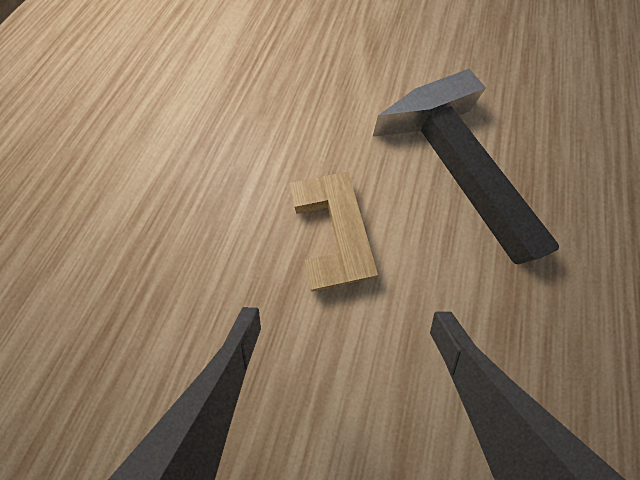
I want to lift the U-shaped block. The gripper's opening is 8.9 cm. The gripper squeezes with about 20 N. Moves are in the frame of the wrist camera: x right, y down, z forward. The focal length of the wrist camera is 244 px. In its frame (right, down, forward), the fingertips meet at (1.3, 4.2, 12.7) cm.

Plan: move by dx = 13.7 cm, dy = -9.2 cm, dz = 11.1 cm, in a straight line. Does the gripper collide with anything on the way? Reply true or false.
true

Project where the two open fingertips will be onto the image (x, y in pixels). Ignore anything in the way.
(427, 187) and (520, 188)

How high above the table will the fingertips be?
0.5 cm
